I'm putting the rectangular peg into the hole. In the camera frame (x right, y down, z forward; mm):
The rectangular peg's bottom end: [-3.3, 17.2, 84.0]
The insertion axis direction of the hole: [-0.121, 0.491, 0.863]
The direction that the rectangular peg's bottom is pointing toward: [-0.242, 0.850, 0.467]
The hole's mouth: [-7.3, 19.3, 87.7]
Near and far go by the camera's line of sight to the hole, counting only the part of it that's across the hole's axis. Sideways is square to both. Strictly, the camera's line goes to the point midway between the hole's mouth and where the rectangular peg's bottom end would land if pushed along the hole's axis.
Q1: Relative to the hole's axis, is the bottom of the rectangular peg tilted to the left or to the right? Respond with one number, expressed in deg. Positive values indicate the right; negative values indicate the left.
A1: -2.8
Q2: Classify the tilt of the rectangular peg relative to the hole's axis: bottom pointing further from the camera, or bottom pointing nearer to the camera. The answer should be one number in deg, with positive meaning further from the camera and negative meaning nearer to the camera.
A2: -31.7
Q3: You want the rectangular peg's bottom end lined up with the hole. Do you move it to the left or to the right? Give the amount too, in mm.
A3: 3.4 mm left
